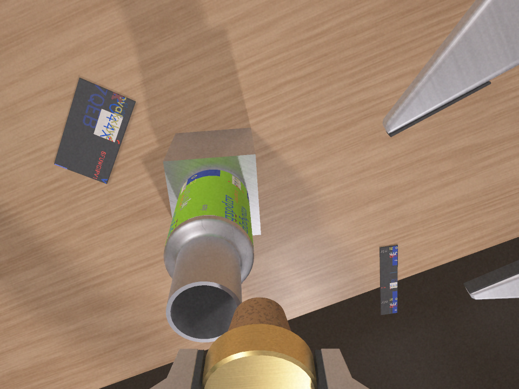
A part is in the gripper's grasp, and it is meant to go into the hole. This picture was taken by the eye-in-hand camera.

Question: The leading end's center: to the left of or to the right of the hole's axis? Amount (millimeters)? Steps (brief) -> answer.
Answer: Leading end at (259, 317), hole at (204, 313)
Gap along the axis ≈ 5.6 mm
Pushed straight in, it lands at (258, 308)
Its miss has a component of 54.2 px right
Scale that way ≈ 2.47 px/mm
Offset = 54.2 / 2.47 = 21.9 mm
Answer: right, 21.9 mm
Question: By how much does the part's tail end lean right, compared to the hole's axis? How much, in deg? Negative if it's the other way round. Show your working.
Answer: Leading end at (259, 317)
30 mm back along its center line: (259, 381)
If it were straight, that would be at (265, 379)
The difference has a component of 5.6 px left
At about 3.02 px/mm, that's 5.6 / 3.02 = 1.9 mm
Its tail end leans asin(1.9 / 30) = 4° that way, so its leading end points right
Answer: -4
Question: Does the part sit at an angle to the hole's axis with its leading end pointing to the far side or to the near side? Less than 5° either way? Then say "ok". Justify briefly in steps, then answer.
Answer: Leading end at (259, 317)
30 mm back along its center line: (259, 381)
If it were straight, that would be at (265, 379)
The difference has a component of 2.1 px to the far side
At about 2.23 px/mm, that's 2.1 / 2.23 = 0.9 mm
Its tail end leans asin(0.9 / 30) = 2° that way, so its leading end points to the near side
Answer: ok
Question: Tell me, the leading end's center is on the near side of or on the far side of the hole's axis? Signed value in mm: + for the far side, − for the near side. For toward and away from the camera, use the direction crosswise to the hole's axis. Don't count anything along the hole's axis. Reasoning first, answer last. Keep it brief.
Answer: Leading end at (259, 317), hole at (204, 313)
Gap along the axis ≈ 5.6 mm
Pushed straight in, it lands at (258, 308)
Its miss has a component of 3.3 px to the near side
Scale that way ≈ 1.97 px/mm
Offset = 3.3 / 1.97 = 1.7 mm
Answer: -1.7
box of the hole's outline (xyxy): [170, 285, 237, 339]
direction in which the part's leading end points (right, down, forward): [0.00, -0.43, 0.90]
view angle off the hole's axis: 40°
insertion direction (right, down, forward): [-0.06, -0.40, 0.91]
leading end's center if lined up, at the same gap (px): (203, 322)
